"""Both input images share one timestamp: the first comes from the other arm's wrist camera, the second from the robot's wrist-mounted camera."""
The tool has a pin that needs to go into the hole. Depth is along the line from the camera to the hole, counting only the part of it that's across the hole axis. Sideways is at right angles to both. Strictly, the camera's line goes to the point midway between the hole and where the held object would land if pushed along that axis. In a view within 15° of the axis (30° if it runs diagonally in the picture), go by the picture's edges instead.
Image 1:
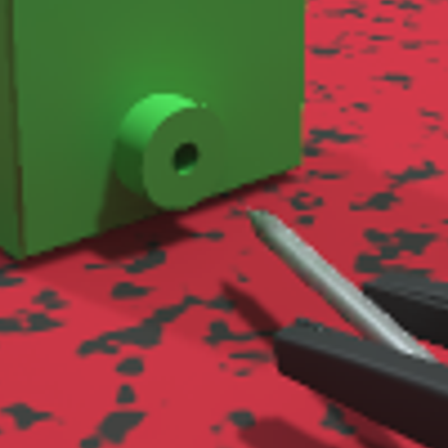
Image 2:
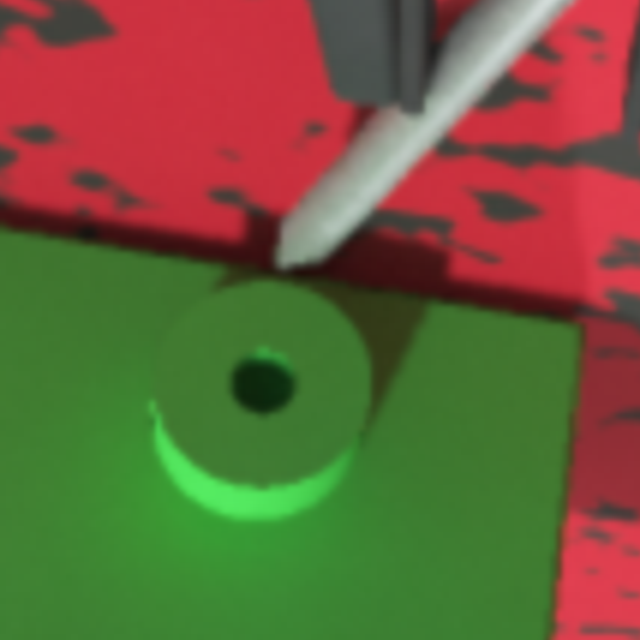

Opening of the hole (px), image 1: [185, 158]
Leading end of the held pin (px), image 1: [248, 210]
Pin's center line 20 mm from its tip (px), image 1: [300, 257]
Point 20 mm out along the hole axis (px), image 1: [256, 191]
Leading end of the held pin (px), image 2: [281, 262]
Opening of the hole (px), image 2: [263, 382]
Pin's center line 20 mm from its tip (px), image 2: [363, 173]
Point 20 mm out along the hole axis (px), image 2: [272, 299]
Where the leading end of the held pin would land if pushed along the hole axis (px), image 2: [273, 339]
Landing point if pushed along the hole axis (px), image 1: [185, 179]
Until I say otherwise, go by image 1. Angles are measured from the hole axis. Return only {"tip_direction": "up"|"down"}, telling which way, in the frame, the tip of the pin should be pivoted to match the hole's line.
{"tip_direction": "down"}
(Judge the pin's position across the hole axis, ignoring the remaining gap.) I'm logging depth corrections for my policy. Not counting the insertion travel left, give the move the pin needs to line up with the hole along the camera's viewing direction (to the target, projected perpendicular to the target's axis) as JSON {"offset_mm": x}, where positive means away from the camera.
{"offset_mm": -2.4}
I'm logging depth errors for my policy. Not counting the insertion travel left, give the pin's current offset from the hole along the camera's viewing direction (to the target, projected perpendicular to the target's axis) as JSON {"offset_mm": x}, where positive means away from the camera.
{"offset_mm": 2.4}
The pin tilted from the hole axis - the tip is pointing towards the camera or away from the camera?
Away
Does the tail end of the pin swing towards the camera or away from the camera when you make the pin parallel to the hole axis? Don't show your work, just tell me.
Away
